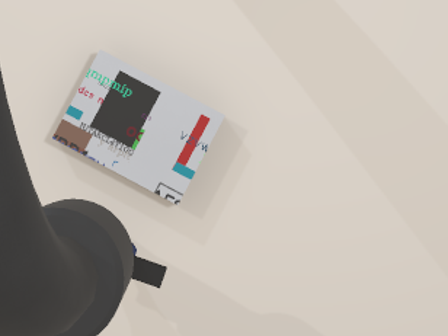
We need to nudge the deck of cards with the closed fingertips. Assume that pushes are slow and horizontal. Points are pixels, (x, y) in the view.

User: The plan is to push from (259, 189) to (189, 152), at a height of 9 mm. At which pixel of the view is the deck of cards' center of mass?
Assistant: (139, 127)

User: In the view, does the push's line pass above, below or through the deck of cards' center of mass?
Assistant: Through it

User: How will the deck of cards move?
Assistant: It slides along with almost no turn.
